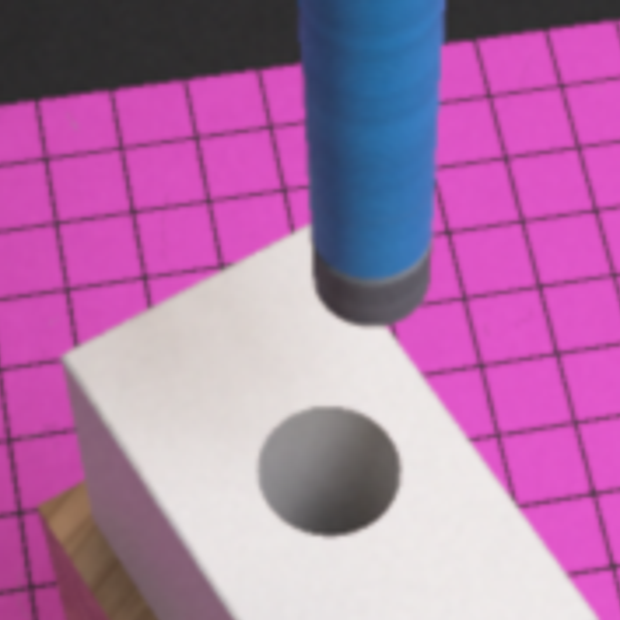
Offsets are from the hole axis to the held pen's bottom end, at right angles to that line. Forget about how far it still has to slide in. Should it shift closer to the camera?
No
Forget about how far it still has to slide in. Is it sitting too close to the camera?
Yes
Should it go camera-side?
No.
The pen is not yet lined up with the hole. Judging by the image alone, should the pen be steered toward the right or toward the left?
Toward the left
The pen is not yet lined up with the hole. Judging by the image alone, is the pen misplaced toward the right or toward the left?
Toward the right
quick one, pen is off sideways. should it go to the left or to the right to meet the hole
to the left
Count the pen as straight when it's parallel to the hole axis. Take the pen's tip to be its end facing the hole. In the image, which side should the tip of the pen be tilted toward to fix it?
Left
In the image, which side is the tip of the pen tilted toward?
Right
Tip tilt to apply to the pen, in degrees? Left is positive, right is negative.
+2.3°
